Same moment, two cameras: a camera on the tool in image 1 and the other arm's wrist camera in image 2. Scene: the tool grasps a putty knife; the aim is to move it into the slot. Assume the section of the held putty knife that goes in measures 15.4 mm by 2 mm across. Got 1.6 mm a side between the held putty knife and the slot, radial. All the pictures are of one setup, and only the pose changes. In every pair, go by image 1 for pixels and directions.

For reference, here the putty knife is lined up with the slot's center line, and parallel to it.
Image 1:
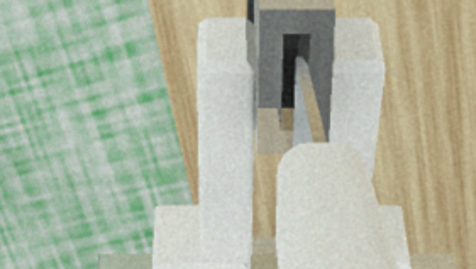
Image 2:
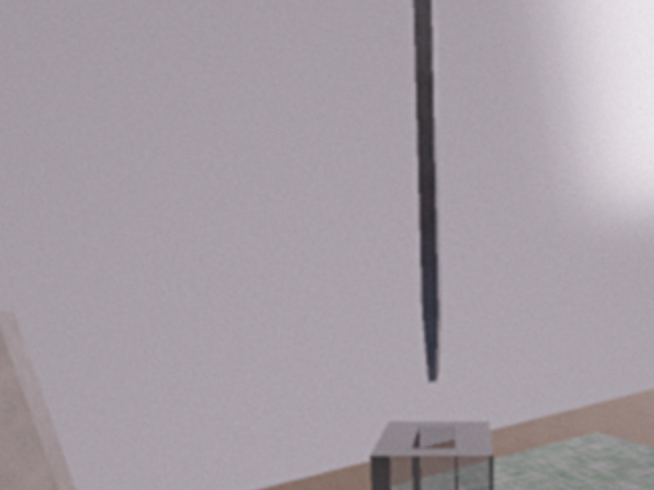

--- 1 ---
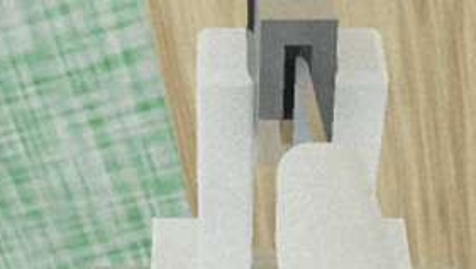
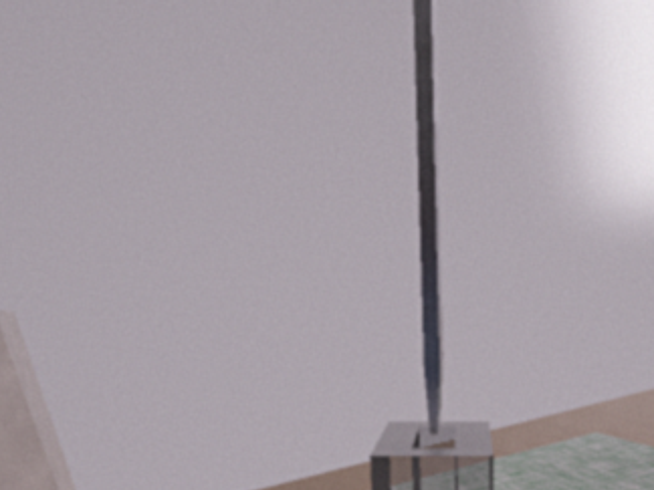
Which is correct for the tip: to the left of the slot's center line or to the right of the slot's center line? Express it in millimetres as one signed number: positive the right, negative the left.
0.1

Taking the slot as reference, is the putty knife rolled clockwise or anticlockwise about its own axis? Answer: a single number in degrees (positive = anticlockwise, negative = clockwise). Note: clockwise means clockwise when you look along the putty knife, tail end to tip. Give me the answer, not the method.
0.0

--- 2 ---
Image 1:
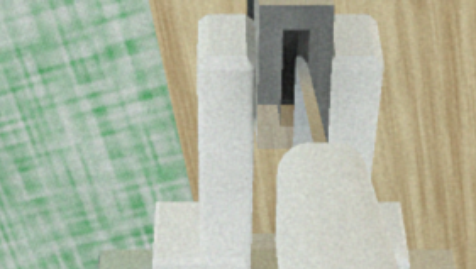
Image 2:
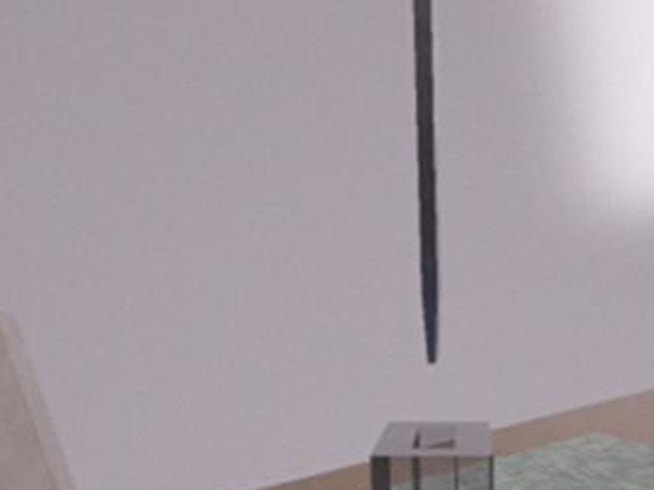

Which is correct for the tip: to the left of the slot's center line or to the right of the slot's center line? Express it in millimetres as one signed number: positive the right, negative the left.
-0.1

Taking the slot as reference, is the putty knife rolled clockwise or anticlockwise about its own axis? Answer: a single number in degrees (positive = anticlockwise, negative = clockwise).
0.0

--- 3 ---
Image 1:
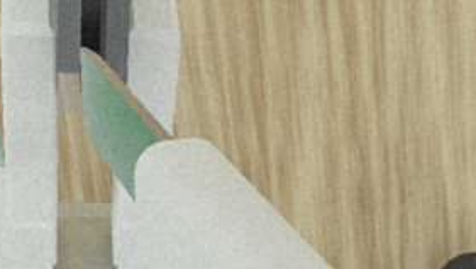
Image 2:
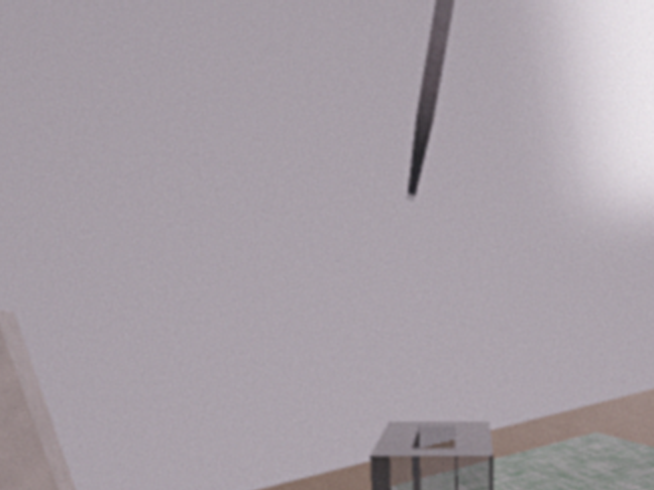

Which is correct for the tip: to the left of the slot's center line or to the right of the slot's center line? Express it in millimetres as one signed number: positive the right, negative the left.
-2.3

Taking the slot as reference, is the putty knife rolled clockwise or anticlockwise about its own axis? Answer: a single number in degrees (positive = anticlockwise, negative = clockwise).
4.1
